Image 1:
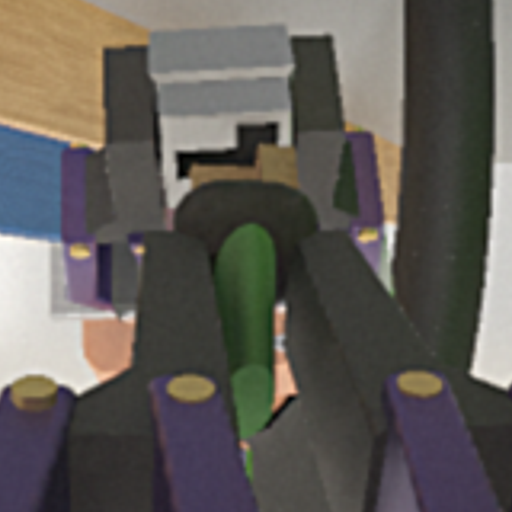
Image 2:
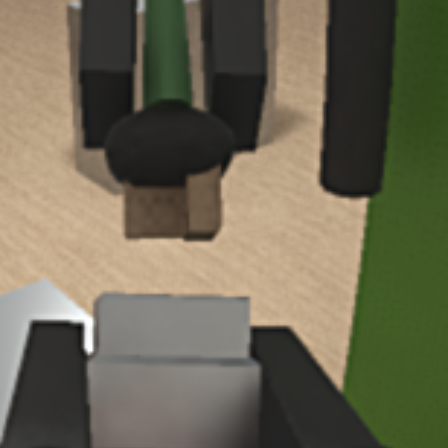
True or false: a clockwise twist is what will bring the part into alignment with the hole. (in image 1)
False
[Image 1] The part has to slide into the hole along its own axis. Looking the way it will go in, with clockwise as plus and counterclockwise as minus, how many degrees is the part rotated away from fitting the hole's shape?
+6°
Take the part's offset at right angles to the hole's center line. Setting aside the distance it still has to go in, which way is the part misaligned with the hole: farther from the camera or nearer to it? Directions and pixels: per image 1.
Nearer
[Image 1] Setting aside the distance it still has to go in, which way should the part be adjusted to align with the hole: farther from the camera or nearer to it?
Farther
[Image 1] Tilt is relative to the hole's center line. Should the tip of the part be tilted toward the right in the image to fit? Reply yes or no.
no
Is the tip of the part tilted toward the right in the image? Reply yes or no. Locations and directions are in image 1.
yes
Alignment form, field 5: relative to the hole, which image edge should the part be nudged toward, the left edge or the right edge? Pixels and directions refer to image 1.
Left edge
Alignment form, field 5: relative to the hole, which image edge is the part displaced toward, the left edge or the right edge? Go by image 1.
Right edge
